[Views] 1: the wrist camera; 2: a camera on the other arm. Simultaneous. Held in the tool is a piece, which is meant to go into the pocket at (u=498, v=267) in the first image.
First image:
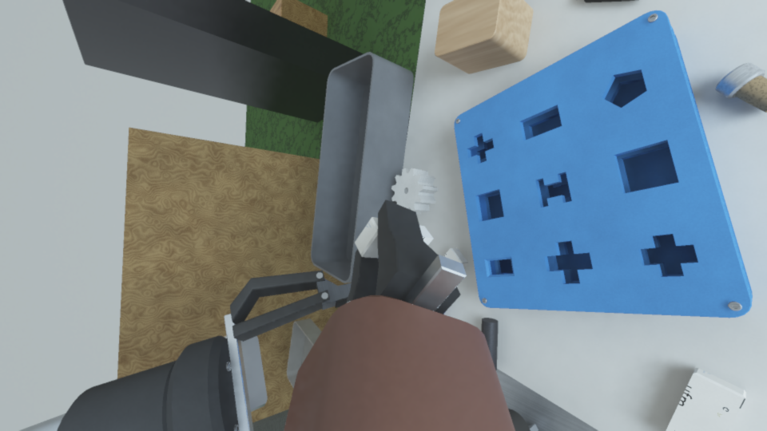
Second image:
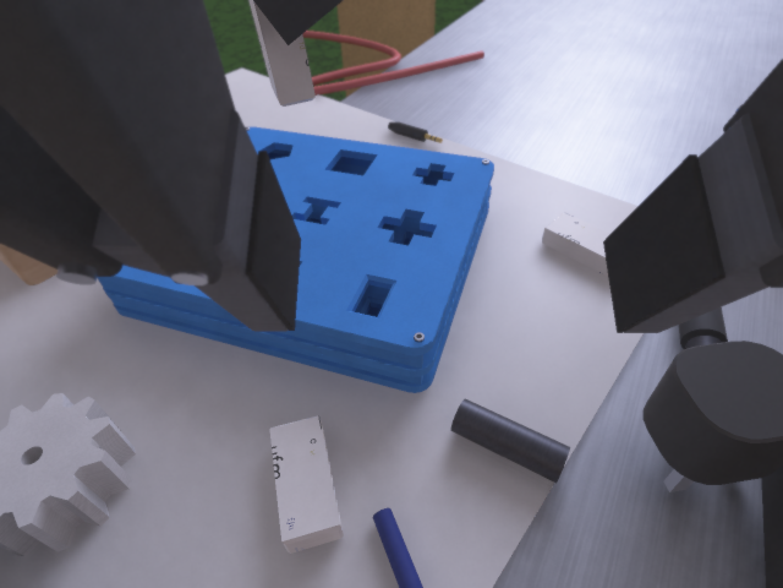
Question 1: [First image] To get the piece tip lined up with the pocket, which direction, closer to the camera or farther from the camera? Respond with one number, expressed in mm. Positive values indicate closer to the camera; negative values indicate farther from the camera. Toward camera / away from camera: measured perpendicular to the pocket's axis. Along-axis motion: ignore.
0.8
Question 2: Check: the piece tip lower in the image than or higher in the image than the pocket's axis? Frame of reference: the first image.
higher
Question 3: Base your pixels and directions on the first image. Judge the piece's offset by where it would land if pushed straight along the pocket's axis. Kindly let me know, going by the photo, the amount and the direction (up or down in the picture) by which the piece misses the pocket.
Up, 20.0 mm
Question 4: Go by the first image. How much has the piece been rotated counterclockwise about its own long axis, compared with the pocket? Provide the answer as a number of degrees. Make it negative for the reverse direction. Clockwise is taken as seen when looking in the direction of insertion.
37.4
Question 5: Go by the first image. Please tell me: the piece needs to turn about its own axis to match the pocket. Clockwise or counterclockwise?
clockwise
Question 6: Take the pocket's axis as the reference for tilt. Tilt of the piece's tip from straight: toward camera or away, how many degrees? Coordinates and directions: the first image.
Away, 2.9°
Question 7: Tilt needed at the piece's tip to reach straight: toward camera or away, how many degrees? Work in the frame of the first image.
Toward, 2.9°
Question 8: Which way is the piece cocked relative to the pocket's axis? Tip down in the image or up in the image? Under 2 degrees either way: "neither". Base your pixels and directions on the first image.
down
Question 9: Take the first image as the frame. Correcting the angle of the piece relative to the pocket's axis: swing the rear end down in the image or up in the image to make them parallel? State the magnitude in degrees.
5.7 degrees down
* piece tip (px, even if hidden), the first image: (421, 243)
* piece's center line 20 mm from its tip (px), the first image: (397, 240)
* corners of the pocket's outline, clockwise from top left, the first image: (486, 261), (509, 258), (512, 274), (488, 275)
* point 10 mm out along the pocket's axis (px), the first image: (491, 268)
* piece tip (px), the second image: (293, 95)
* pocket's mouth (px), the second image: (372, 295)
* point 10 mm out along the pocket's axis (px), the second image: (370, 277)
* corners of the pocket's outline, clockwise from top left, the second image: (368, 277), (392, 282), (376, 314), (351, 308)
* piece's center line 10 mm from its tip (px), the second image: (285, 60)
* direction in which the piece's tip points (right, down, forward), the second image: [0.11, 0.75, 0.65]
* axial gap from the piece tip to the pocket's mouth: 81.0 mm
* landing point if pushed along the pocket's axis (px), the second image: (327, 285)
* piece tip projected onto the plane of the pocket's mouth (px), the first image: (494, 241)
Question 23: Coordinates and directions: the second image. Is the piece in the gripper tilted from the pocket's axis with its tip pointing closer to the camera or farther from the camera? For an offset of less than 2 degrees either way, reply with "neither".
closer
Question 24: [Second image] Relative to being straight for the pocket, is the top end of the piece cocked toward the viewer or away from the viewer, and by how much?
Away from the viewer, 5.3°
